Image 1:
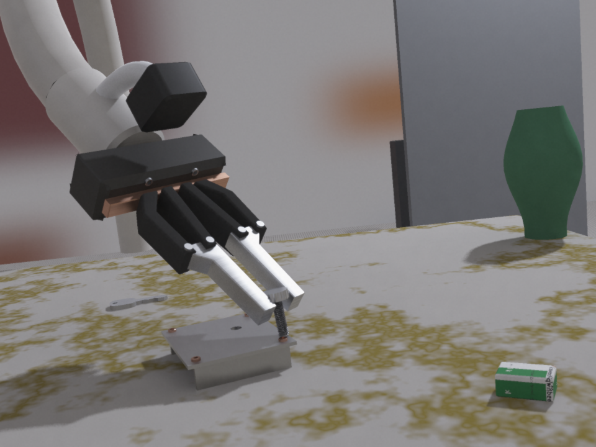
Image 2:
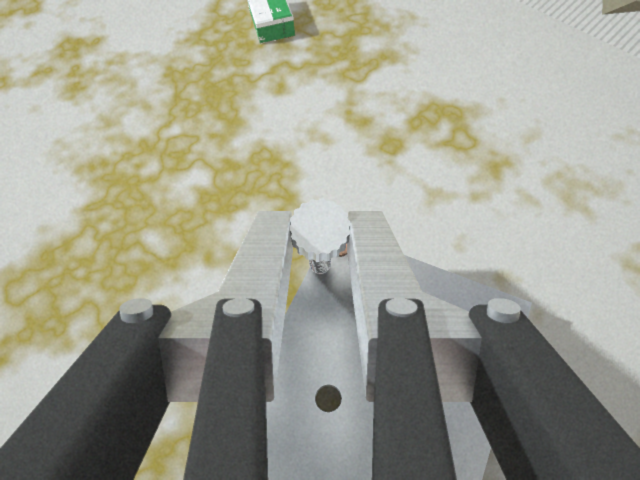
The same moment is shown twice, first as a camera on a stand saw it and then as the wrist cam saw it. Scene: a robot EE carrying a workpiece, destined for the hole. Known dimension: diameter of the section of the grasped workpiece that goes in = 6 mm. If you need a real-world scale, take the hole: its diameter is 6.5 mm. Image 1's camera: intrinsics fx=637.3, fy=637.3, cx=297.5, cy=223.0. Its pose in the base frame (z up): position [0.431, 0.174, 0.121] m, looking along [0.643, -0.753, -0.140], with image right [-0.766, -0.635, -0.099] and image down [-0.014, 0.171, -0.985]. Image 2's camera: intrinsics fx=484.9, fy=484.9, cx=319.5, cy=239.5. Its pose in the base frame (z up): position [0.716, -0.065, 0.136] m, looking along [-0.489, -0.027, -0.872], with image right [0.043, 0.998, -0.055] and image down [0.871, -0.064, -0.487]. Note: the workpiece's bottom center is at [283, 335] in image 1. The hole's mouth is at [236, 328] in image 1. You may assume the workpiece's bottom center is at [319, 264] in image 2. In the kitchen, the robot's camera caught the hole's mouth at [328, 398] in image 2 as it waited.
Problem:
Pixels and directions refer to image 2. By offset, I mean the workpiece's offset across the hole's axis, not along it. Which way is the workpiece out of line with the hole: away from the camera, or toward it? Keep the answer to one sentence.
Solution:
It is out of line away from the camera.

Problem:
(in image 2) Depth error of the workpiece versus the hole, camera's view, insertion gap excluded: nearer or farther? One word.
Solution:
farther

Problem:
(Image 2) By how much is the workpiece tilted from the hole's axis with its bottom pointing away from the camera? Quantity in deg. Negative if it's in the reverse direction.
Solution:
5.6

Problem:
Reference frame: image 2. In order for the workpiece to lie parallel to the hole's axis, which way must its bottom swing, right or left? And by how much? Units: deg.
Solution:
right, 2.4 deg

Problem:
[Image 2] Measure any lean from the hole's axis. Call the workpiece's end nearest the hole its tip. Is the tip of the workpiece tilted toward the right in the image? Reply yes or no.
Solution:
no
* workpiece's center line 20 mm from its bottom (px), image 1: [276, 299]
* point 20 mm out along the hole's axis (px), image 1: [232, 294]
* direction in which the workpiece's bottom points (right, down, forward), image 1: [0.20, 0.97, 0.12]
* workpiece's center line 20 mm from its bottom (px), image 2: [319, 234]
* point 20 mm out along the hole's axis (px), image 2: [324, 378]
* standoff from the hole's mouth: 0 mm
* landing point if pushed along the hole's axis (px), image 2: [320, 265]
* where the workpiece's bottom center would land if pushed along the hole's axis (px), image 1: [283, 335]

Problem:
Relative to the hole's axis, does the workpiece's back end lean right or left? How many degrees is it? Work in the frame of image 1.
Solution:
left, 5.8 deg

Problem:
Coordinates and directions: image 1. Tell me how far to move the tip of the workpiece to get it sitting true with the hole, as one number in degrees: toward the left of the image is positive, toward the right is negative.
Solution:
5.8°
